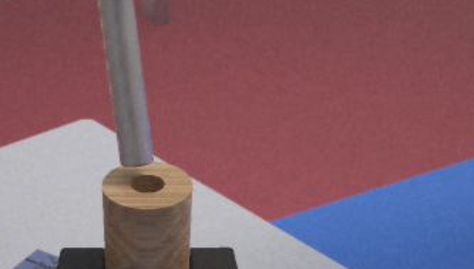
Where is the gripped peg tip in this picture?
[137, 163]
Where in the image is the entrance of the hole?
[147, 183]
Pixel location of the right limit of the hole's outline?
[164, 183]
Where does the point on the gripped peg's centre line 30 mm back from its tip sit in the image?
[118, 24]
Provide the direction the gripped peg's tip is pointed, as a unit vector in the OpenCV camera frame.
[0.12, 0.97, 0.19]
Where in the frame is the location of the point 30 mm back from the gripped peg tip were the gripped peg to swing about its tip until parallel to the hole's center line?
[136, 29]
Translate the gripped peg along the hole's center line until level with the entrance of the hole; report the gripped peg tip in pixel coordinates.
[137, 177]
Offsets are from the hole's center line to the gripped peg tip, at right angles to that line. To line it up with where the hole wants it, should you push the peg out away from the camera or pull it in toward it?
Pull in
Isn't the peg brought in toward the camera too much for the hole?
No
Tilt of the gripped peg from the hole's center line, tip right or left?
Right
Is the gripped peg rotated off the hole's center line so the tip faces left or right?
Right
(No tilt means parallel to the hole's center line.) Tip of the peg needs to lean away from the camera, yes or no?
Yes
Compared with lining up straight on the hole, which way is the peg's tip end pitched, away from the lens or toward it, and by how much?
Toward the lens, 19°
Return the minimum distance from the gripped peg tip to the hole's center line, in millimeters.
3.6 mm
